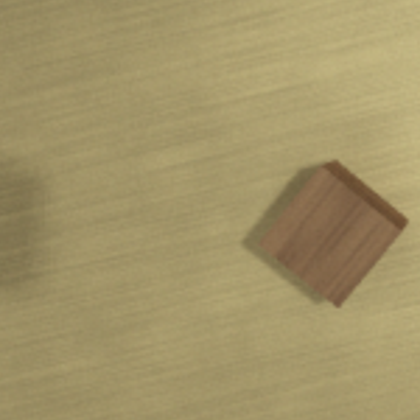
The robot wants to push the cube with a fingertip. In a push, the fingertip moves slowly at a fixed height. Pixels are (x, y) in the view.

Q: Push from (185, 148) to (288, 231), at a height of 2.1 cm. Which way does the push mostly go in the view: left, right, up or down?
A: right

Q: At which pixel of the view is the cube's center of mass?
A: (337, 231)

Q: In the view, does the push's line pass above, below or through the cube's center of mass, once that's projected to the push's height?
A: Below it

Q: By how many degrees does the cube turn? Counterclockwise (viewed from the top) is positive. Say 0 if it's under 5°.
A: 17
